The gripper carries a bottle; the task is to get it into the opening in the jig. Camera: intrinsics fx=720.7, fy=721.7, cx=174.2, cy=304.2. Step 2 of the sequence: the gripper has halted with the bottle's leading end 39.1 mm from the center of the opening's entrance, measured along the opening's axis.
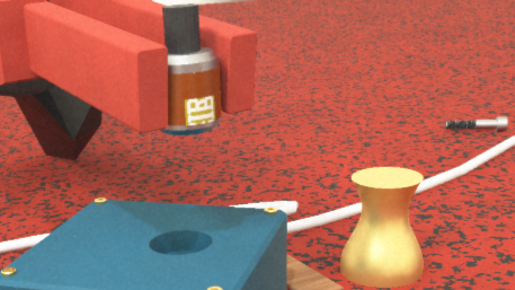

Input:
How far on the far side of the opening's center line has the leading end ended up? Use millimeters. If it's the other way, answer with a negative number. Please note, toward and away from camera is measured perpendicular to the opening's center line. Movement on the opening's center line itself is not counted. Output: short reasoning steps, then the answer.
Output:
Leading end at [187, 128], opening at [180, 242]
Gap along the axis ≈ 39.1 mm
Pushed straight in, it lands at [195, 250]
Its miss has a component of 9.0 px to the near side
Scale that way ≈ 1.18 px/mm
Offset = 9.0 / 1.18 = 7.6 mm
Answer: -7.6
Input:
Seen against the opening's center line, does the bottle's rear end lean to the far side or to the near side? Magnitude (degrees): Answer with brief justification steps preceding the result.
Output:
If it were straight, the bottle would be seen about 77° from end-on
It's seen about 77° from end-on
Its rear end leans 77 - 77 = 0°
Answer: 0 degrees
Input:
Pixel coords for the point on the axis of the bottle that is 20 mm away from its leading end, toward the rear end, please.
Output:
[183, 58]
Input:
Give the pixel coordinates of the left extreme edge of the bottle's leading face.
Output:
[160, 130]
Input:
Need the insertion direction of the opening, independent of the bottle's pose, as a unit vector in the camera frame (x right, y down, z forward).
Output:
[0.07, 0.89, 0.46]
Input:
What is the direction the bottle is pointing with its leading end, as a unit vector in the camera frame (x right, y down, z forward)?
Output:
[0.07, 0.89, 0.46]
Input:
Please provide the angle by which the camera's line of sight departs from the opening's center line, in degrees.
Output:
68
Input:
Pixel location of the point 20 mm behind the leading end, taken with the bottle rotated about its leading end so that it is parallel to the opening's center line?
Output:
[183, 58]
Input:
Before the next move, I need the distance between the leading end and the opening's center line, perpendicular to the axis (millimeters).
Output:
9.0
